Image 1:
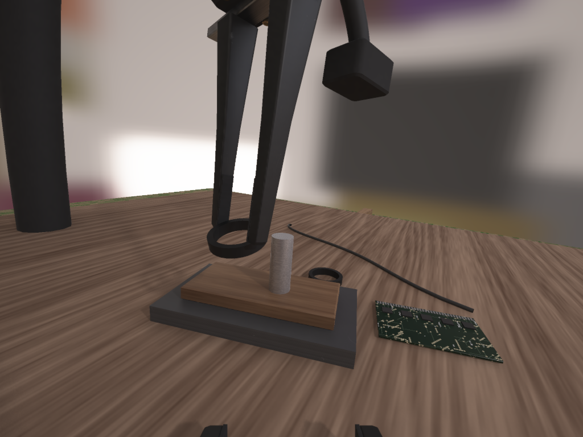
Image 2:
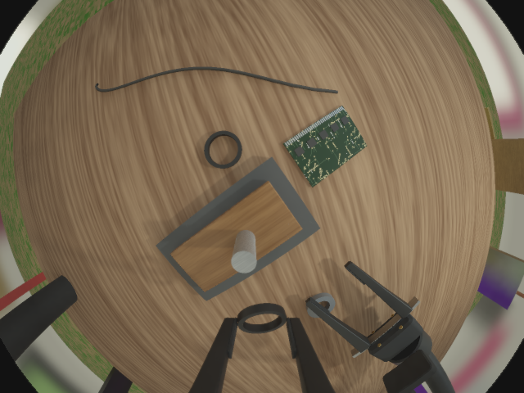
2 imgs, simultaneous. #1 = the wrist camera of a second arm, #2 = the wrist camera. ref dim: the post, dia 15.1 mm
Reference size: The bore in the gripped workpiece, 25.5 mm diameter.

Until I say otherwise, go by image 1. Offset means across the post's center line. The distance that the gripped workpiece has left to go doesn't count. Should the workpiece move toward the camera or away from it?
away
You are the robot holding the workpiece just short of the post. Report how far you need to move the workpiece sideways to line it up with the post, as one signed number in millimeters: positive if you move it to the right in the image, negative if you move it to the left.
+26.5 mm
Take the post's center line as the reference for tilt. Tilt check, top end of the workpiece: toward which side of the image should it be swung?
Right
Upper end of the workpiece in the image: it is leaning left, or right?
left
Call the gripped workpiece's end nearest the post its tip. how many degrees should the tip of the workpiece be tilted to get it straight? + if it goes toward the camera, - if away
+13.3°
